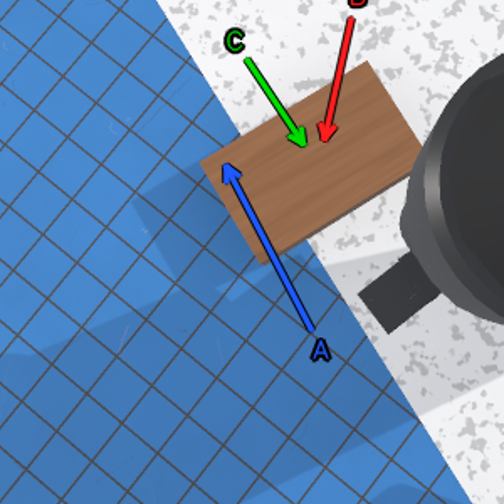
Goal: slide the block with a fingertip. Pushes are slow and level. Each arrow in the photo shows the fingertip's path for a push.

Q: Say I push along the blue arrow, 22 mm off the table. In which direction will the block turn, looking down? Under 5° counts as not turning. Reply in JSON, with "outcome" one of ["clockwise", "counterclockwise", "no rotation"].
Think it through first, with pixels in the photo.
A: The push goes from [311, 329] to [226, 166].
In the photo, it goes mostly up.
The center of mass is at [315, 164].
The push's line passes left of the center of mass.
Pushing up, left of the center of mass, turns it clockwise.
Answer: {"outcome": "clockwise"}
